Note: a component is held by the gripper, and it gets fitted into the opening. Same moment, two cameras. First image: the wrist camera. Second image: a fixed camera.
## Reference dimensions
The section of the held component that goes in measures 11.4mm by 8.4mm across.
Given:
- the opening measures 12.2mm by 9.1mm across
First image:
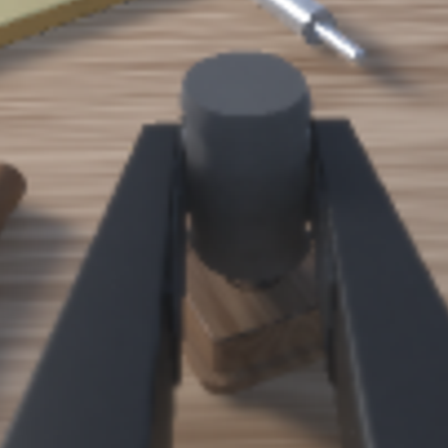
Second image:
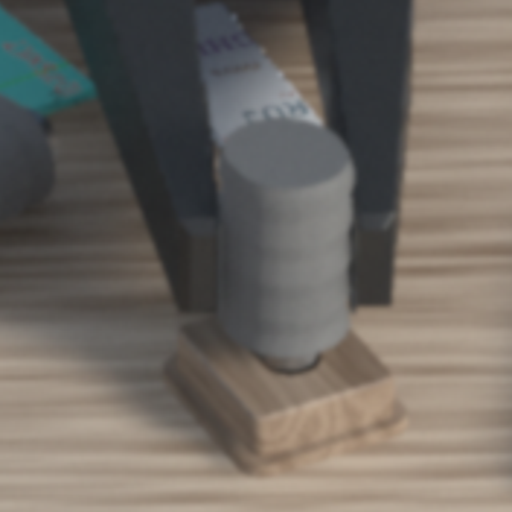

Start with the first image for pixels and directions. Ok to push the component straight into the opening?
Yes. It's lined up and straight, so slide it straight in.
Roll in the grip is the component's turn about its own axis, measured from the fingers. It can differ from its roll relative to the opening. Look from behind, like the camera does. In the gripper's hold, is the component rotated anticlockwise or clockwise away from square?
It's rotated anticlockwise by 24.0 degrees.
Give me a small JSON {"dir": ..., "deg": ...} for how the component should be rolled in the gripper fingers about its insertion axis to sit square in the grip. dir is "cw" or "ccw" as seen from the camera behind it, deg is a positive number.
{"dir": "cw", "deg": 24.0}
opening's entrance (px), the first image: [249, 265]
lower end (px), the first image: [250, 266]
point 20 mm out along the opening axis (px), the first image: [245, 161]
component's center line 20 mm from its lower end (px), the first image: [247, 161]
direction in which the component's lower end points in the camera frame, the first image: [0.03, 0.87, 0.49]
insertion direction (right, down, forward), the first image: [0.03, 0.87, 0.49]
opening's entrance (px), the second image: [284, 351]
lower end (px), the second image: [283, 349]
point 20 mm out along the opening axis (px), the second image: [286, 235]
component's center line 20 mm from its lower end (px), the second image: [284, 233]
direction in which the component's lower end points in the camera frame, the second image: [-0.04, 0.83, 0.55]
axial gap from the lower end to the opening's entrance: 0.2 mm
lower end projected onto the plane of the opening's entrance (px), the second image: [283, 350]
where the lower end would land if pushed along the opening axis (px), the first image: [250, 267]
